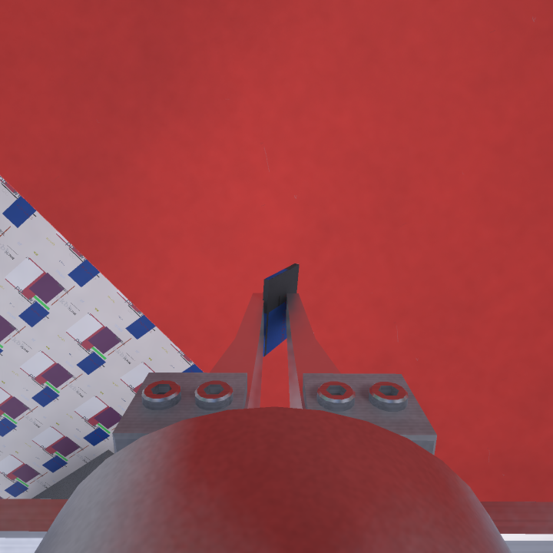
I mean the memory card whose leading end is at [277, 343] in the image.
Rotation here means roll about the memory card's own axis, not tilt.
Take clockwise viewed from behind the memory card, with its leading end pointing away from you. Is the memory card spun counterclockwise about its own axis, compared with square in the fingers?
no

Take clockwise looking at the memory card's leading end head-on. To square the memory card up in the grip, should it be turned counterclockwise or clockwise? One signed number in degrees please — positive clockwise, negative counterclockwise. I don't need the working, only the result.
30
